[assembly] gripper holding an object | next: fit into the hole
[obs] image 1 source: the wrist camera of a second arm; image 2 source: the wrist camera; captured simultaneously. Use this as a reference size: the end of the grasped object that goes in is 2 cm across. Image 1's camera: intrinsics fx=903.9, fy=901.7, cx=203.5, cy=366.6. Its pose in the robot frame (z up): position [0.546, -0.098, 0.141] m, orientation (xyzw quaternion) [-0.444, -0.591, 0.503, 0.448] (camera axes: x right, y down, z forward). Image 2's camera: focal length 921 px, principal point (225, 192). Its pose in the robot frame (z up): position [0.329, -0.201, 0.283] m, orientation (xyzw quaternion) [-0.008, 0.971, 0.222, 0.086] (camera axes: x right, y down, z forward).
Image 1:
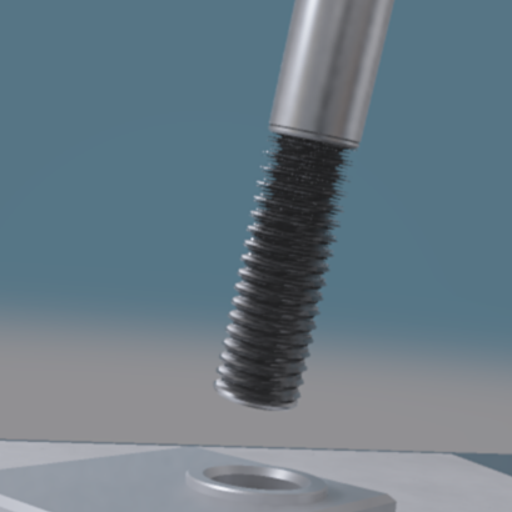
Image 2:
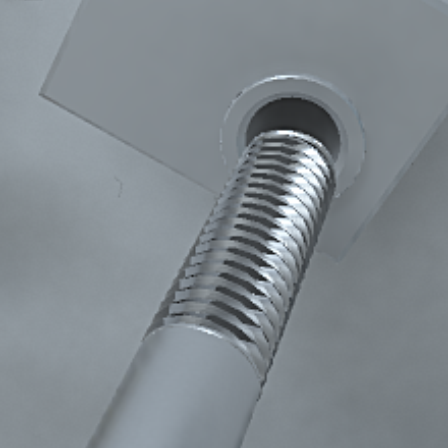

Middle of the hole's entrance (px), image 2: (291, 145)
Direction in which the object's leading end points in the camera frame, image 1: [-0.20, 0.95, 0.25]
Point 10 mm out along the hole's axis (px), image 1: (260, 433)
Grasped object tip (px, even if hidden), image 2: (289, 169)
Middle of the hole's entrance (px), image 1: (256, 477)
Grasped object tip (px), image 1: (254, 396)
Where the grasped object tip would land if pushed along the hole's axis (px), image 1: (248, 474)
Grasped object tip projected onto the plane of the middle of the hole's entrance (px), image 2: (298, 136)
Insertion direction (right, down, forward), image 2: [0.17, -0.43, 0.89]
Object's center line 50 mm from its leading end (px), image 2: (214, 338)
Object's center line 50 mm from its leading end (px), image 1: (305, 173)

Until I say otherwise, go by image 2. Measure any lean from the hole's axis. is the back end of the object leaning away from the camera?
yes

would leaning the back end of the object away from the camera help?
no
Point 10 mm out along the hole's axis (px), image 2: (286, 163)

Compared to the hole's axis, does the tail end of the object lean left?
Yes

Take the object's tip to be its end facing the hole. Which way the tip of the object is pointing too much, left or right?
It points too much to the right.

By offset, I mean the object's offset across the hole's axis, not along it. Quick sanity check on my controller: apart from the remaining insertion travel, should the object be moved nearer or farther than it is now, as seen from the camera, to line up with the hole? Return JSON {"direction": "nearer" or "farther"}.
{"direction": "farther"}

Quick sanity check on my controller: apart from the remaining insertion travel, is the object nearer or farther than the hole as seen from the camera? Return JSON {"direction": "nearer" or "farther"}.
{"direction": "nearer"}
